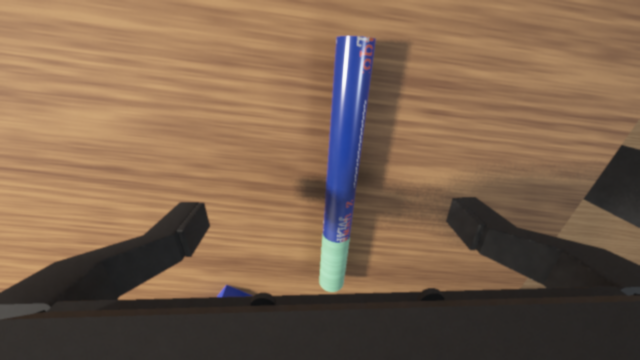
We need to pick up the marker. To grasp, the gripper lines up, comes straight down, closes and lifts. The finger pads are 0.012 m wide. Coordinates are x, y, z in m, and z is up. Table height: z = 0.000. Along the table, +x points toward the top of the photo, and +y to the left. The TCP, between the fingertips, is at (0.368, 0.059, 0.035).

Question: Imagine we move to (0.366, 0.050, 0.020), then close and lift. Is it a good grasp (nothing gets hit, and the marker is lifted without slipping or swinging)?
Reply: No

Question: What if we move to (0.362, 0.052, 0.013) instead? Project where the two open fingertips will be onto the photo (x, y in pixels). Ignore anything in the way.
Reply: (240, 199) and (436, 195)

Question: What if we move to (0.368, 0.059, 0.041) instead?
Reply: (202, 222) and (455, 217)

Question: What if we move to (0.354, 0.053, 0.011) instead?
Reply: (241, 210) and (430, 207)

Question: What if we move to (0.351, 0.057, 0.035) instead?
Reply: (221, 246) and (444, 241)

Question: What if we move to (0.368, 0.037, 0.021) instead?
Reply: (265, 196) and (477, 192)

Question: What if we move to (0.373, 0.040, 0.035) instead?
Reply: (251, 204) and (495, 200)
